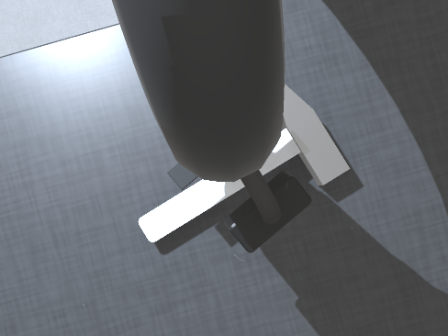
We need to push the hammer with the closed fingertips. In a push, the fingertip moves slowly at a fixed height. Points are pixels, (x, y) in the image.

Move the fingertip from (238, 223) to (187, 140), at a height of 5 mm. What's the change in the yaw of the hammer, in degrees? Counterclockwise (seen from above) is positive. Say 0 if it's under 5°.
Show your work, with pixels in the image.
In the image, it goes mostly up.
The center of mass is at (300, 140).
The push's line passes left of the center of mass.
Pushing up, left of the center of mass, turns it clockwise.
Answer: -37
